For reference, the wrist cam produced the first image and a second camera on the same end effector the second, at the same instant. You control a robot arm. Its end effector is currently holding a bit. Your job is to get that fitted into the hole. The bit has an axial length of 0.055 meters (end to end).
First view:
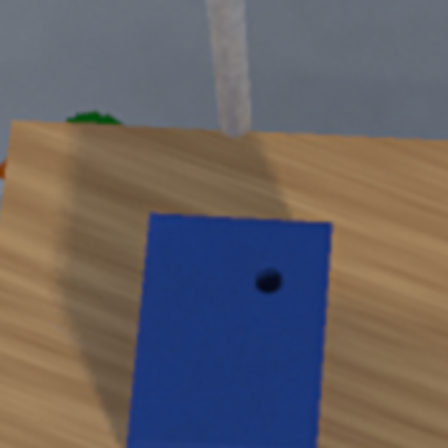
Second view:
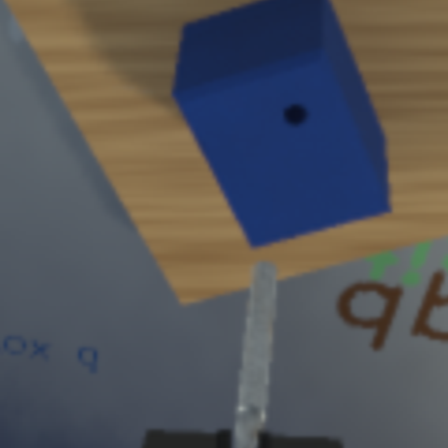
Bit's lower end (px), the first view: (235,124)
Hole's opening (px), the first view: (268,279)
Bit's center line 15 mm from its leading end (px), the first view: (227,24)
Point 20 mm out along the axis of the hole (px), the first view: (269,196)
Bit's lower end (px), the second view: (265,268)
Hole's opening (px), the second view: (295,115)
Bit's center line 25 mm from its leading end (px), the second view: (250,418)
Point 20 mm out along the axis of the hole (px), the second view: (294,201)
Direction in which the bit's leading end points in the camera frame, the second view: [0.08, -0.72, 0.69]
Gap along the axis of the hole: 32.4 mm
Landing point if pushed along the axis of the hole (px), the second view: (271,119)
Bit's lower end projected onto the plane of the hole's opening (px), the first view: (240,274)
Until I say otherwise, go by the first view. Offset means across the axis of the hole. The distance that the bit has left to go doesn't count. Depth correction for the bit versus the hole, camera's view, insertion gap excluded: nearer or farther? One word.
nearer
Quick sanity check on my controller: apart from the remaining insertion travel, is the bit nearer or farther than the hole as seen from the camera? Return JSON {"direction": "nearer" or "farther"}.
{"direction": "farther"}
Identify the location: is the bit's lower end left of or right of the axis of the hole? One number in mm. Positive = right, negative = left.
-3.5
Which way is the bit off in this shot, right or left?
It's off to the left.
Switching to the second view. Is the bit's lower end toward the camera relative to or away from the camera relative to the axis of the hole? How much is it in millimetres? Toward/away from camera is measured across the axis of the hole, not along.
Away, 0.8 mm
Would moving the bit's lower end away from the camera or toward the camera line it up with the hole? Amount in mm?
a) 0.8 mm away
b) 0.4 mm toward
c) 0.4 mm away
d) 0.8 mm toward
d
